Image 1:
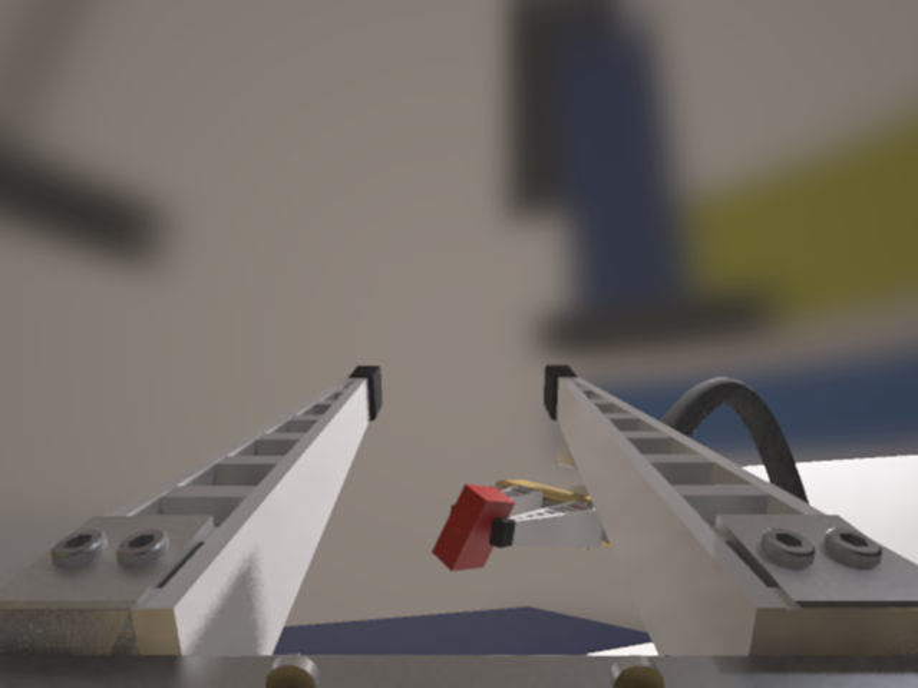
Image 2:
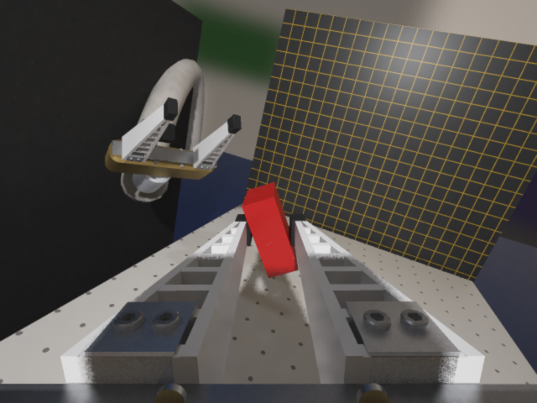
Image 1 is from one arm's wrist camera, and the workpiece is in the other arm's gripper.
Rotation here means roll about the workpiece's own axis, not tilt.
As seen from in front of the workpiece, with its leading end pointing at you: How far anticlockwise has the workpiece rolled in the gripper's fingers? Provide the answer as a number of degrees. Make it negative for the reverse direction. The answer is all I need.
-18

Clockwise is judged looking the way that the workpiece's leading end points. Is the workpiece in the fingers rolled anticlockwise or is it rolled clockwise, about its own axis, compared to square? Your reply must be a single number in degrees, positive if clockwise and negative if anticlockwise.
-18
